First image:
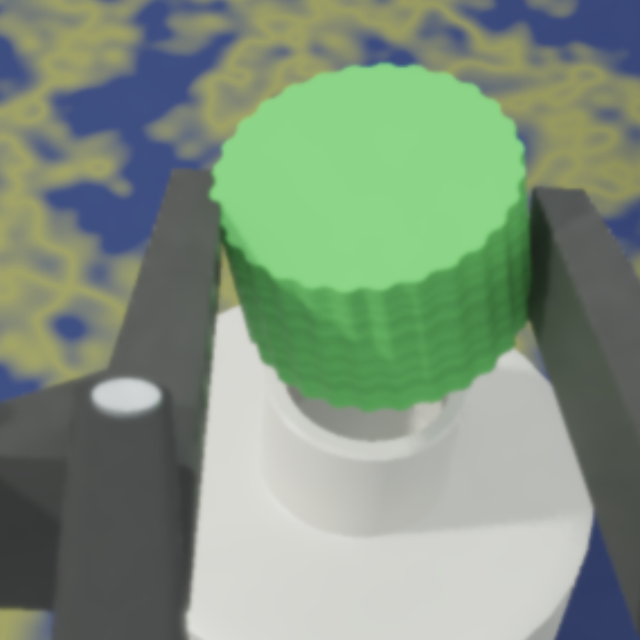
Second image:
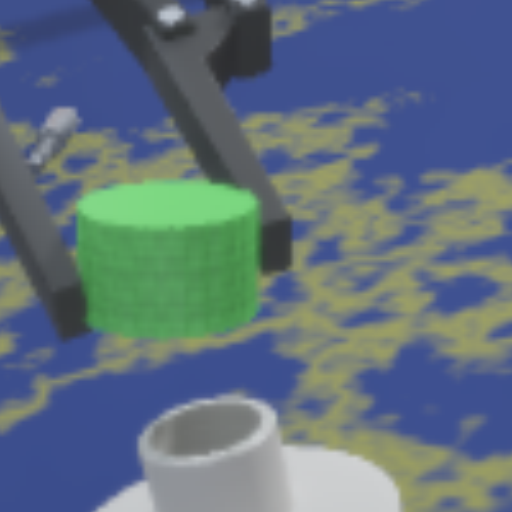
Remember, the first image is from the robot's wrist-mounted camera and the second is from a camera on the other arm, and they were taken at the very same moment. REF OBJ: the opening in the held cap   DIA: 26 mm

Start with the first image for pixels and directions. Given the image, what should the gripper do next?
Tilt the held cap's top 12° right, pivoting on its lower end. Shift the held cap 0.9 mm left and 5.4 mm away from the camera. Then guide it straight on.
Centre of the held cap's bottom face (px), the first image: (386, 294)
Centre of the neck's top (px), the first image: (367, 371)
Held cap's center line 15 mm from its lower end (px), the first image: (370, 196)
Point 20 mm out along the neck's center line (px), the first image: (383, 258)
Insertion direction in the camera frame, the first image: [-0.05, 0.66, 0.75]
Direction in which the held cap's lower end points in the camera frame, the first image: [0.16, 0.65, 0.74]
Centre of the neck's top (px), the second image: (205, 428)
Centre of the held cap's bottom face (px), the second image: (169, 310)
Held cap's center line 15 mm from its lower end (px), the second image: (167, 224)
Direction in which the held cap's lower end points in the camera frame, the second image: [-0.02, 0.96, 0.28]
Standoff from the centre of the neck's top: 20.5 mm
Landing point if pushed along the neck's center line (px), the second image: (195, 417)
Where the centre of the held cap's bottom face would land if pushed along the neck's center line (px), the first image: (369, 409)

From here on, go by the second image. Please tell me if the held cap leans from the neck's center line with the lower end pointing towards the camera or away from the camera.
Towards
